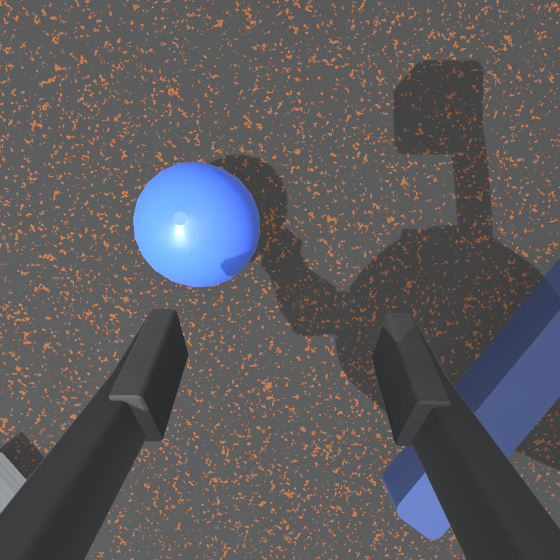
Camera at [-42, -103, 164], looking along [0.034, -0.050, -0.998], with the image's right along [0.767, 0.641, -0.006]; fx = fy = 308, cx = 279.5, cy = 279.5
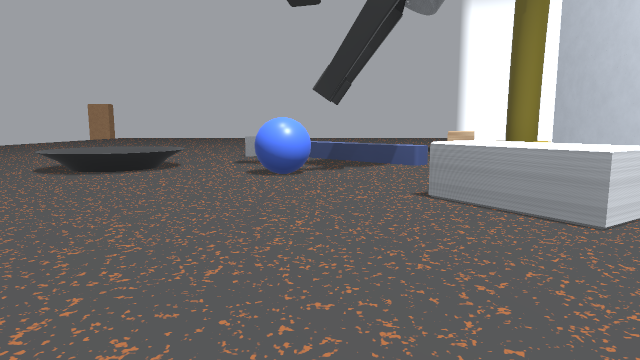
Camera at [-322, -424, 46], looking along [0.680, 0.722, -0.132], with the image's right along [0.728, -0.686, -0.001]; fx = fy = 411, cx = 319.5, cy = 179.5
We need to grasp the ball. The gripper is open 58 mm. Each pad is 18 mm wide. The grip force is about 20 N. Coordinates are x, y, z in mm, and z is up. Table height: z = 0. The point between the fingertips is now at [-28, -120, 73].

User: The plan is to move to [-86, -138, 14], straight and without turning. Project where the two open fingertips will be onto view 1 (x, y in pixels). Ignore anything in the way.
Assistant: [105, 258] and [224, 260]

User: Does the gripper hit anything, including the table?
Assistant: Yes

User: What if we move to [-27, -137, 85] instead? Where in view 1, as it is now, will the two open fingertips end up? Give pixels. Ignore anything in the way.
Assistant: [132, 395] and [352, 399]

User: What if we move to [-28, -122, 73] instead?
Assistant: [177, 340] and [371, 343]
